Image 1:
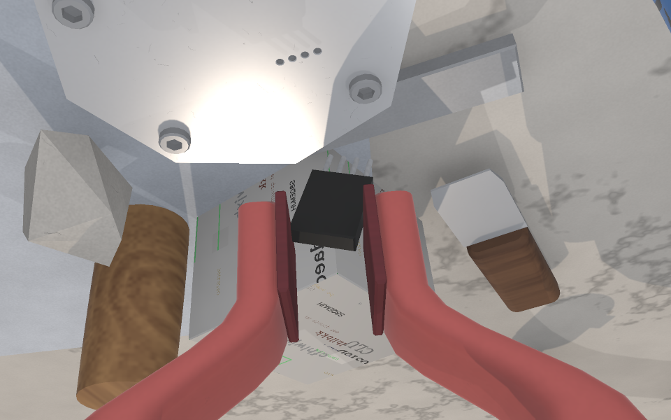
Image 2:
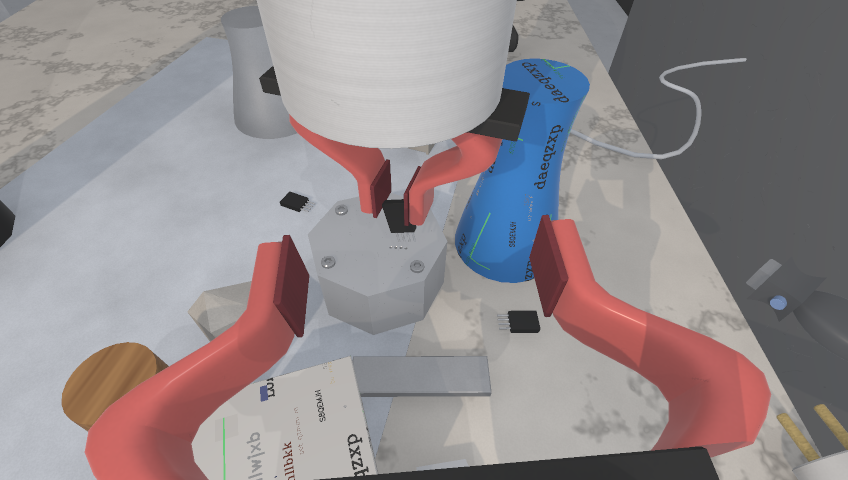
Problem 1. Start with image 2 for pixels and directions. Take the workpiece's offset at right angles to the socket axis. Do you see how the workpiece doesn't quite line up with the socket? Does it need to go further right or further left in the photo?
It needs to go further left.

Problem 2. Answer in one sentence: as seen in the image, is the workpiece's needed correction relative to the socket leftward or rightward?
Its needed correction is leftward.

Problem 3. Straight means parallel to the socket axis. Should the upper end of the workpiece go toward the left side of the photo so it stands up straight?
No

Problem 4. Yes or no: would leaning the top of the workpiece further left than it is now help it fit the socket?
no

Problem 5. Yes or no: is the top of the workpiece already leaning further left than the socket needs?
yes

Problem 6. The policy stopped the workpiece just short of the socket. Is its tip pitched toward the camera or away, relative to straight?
Its tip is pitched toward the camera.

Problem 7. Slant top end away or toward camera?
toward

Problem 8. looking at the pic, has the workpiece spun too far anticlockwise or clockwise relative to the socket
clockwise

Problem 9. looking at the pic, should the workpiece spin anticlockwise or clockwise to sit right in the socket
anticlockwise

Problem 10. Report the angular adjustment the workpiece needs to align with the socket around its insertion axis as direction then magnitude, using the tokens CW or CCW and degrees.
CCW 13

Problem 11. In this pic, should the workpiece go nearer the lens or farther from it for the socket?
Farther

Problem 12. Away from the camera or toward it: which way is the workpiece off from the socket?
toward

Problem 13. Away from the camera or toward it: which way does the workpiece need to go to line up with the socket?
away
